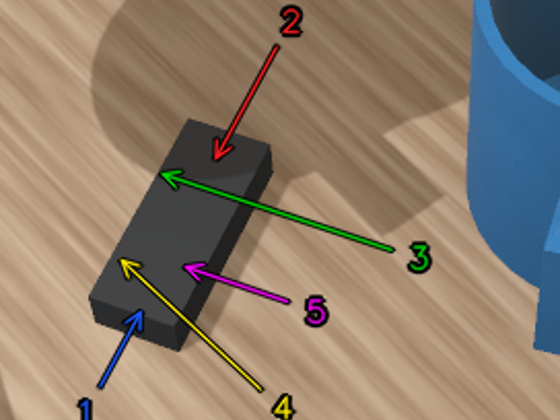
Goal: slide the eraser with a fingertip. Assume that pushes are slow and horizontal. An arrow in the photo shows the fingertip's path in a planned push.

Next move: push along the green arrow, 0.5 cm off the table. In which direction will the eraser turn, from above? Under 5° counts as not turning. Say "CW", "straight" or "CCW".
CCW
